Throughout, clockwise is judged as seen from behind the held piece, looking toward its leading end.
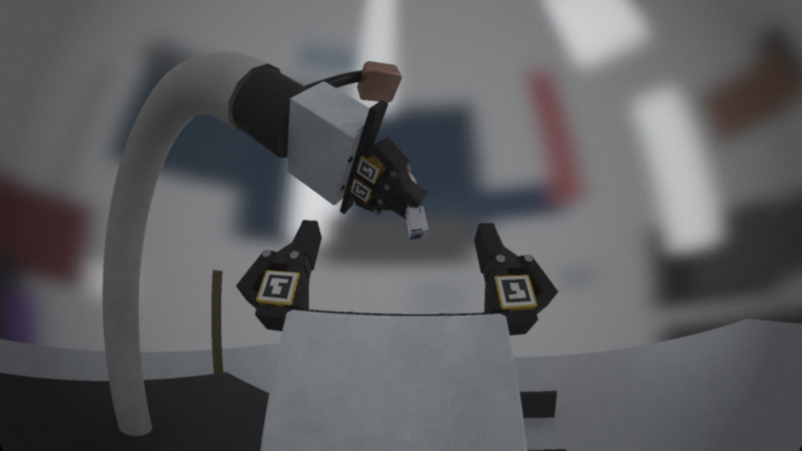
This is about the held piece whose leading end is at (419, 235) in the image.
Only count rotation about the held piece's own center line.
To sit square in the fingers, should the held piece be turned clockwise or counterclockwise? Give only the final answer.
counterclockwise
